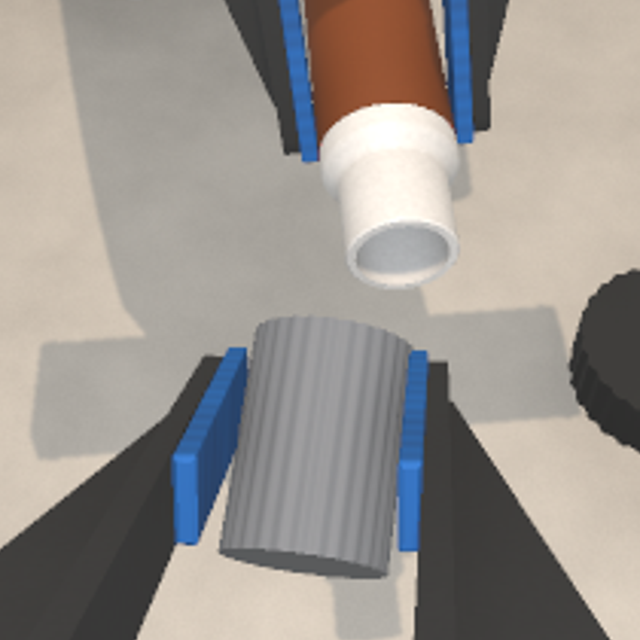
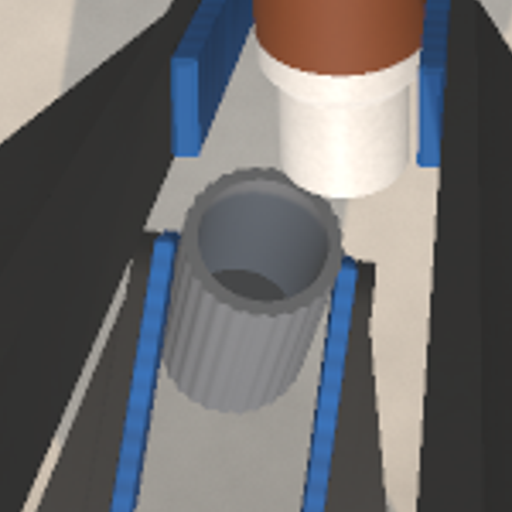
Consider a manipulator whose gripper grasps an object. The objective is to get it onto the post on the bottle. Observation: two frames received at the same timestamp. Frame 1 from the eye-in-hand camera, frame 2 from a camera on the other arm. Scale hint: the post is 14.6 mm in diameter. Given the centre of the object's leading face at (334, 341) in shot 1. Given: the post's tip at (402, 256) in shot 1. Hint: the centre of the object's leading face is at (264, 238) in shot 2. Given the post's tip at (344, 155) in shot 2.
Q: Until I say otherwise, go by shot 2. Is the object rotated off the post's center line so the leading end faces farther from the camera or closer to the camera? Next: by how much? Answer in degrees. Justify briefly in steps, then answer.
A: Leading end at (264, 238)
20 mm back along its center line: (239, 318)
If it were straight, that would be at (270, 364)
The difference has a component of 39.1 px farther from the camera
At about 6.26 px/mm, that's 39.1 / 6.26 = 6.2 mm
Its tail end leans asin(6.2 / 20) = 18° that way, so its leading end points closer to the camera
So: 18 degrees closer
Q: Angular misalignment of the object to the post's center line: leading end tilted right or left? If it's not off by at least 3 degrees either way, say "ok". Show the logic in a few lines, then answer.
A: Leading end at (264, 238)
20 mm back along its center line: (239, 318)
If it were straight, that would be at (270, 364)
The difference has a component of 30.9 px left
At about 8.1 px/mm, that's 30.9 / 8.1 = 3.8 mm
Its tail end leans asin(3.8 / 20) = 11° that way, so its leading end points right
So: Right
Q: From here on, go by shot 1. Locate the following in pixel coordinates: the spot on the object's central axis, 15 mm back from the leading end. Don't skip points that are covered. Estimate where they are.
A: (316, 467)
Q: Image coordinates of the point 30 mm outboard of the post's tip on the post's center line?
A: (433, 470)
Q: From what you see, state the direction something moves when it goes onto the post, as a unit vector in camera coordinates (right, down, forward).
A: [-0.09, -0.75, 0.66]
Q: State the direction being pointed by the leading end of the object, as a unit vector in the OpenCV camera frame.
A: [0.13, -0.91, 0.40]
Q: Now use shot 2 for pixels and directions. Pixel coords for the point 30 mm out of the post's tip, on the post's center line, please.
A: (348, 351)
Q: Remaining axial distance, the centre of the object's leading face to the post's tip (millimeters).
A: 12.1 mm
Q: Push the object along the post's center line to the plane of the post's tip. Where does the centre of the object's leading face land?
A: (259, 155)
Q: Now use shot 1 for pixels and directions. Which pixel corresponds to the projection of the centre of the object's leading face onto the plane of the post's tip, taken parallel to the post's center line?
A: (327, 261)
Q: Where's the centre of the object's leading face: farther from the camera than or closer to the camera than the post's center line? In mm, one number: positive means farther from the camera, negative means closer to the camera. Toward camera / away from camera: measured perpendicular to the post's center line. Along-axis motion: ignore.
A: -0.7
